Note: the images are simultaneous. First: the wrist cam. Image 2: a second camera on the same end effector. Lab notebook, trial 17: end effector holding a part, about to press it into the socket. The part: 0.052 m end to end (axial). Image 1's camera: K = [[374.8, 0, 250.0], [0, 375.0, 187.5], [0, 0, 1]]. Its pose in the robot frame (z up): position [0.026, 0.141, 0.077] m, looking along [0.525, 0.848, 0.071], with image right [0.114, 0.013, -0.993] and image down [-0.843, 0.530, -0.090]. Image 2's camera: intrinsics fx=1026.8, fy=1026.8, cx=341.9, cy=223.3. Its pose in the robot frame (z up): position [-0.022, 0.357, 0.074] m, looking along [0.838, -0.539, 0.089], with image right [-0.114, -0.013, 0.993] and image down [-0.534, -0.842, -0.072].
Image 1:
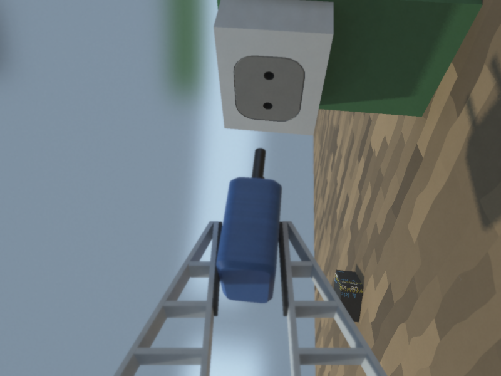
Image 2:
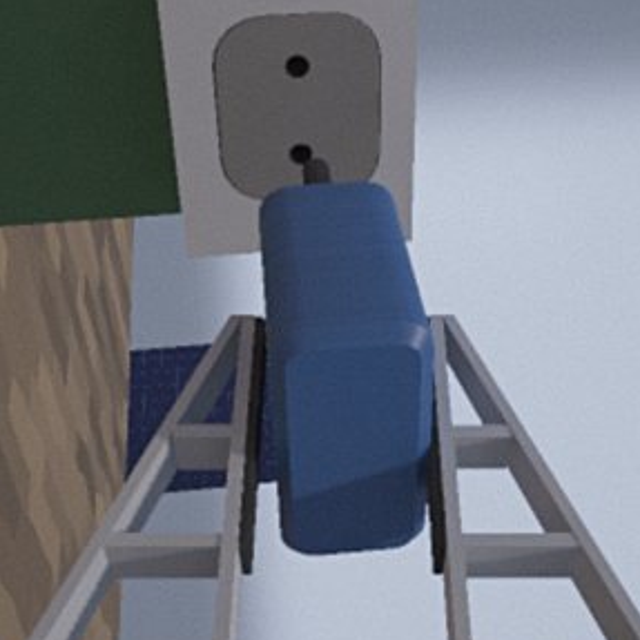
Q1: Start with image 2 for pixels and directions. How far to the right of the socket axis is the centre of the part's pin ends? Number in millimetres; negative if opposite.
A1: -0.2
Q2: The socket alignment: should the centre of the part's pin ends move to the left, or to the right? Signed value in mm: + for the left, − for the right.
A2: -0.2
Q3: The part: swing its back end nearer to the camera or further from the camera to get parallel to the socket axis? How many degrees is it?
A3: Nearer, 1°
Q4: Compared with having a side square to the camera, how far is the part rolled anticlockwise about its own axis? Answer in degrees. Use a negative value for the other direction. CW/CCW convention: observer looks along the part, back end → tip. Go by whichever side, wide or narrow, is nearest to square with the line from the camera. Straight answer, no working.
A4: -6
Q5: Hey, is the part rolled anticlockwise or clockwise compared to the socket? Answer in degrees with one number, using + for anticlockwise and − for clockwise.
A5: 0
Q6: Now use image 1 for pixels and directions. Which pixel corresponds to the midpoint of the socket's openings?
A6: x=268, y=91
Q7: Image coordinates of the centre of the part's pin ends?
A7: x=260, y=164
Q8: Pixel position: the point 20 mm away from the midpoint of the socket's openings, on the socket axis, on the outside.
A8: x=264, y=123
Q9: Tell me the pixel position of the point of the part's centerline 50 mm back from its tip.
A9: x=247, y=280
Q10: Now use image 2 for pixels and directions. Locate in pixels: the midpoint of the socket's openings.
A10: x=299, y=111
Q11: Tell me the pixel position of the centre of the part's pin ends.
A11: x=317, y=219
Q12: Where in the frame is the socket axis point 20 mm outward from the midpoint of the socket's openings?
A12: x=308, y=160
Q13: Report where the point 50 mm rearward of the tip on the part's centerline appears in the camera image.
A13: x=352, y=444
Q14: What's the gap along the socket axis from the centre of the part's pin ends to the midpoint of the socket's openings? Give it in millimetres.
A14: 41.7 mm
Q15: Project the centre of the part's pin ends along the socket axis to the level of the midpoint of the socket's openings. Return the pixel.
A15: x=297, y=105
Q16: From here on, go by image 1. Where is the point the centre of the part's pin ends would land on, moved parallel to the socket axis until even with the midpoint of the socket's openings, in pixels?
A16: x=269, y=93
